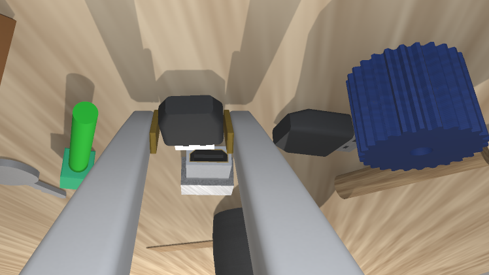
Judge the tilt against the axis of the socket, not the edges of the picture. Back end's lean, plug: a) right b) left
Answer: b

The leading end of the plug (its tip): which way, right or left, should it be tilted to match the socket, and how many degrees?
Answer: Left, 4°

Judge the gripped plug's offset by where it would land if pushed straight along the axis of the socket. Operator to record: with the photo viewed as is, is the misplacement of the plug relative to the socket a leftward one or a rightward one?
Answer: Leftward

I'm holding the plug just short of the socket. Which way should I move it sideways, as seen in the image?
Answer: Right.
